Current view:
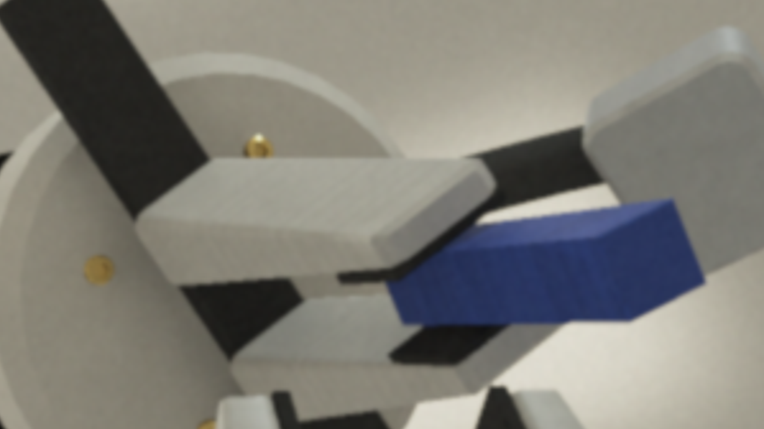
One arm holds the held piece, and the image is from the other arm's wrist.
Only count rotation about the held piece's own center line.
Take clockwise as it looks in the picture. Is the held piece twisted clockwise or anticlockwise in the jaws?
Clockwise
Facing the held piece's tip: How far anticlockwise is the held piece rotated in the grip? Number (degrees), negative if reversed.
-11
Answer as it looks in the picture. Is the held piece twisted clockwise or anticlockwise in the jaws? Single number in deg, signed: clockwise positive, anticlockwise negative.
11
